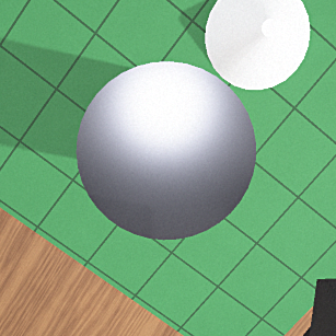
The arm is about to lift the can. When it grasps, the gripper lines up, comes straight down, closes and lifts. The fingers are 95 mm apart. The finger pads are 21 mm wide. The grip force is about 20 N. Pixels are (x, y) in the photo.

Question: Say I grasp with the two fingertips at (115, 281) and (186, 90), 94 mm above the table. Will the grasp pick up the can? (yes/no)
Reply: no
